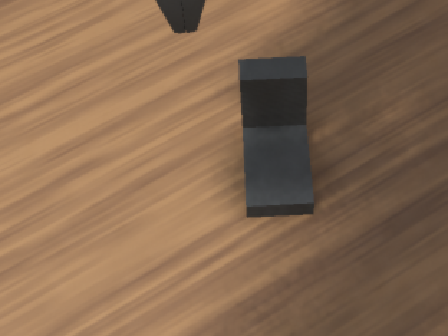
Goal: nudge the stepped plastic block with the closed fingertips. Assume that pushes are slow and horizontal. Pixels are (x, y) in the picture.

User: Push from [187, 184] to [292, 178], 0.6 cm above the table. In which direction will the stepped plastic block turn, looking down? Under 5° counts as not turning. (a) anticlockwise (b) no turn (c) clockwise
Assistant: a

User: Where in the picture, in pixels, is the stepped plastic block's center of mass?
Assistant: [275, 129]
